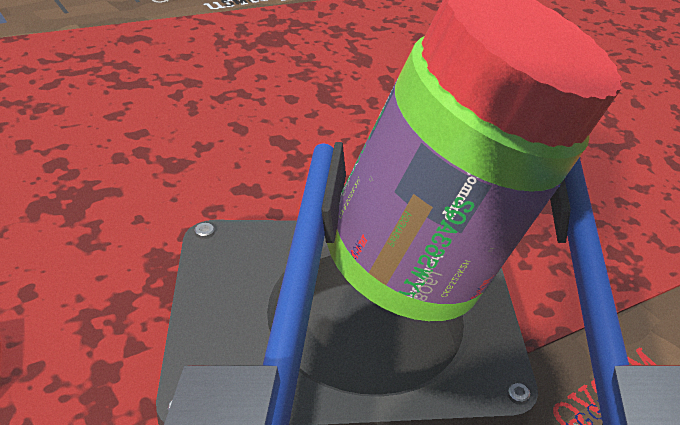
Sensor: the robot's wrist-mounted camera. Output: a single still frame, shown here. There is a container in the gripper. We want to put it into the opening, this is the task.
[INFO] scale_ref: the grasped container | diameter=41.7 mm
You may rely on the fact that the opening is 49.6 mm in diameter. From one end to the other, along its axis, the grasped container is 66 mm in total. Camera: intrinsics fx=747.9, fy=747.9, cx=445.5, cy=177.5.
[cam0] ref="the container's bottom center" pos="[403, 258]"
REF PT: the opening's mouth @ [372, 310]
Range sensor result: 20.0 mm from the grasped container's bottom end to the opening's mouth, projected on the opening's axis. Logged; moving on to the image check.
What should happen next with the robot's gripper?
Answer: Swing the container's top 17 deg to the left, pivoting on its bottom. Shift the container 5.9 mm to the left. Then guide it straight in.
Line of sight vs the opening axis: 42 deg
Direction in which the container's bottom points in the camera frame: [-0.43, 0.72, 0.54]
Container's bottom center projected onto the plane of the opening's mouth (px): [394, 313]
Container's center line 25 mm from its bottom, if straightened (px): [416, 179]
